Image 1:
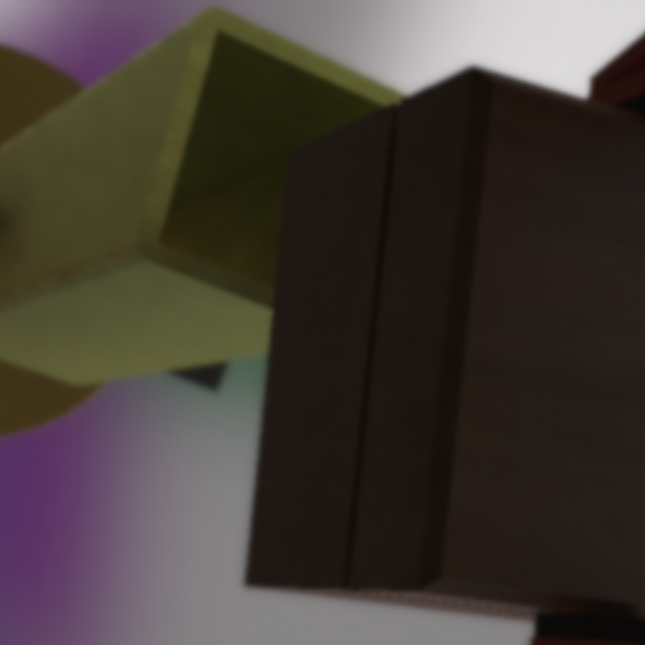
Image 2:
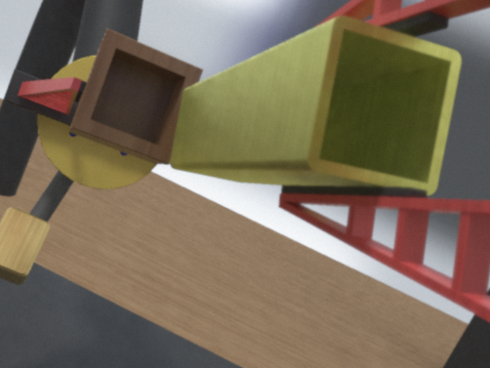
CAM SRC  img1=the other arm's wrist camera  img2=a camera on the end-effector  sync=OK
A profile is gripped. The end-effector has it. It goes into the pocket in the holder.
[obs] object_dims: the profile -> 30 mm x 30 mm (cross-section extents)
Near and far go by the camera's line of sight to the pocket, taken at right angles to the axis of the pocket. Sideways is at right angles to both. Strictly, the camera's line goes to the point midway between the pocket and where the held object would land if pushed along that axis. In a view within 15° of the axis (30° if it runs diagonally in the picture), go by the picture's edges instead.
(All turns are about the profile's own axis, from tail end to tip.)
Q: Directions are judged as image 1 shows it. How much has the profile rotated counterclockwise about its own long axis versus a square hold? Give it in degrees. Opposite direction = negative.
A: 3
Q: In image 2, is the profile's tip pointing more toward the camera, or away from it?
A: Away
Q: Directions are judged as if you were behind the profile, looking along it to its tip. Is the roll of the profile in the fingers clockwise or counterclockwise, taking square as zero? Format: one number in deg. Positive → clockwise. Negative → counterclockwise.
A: 3
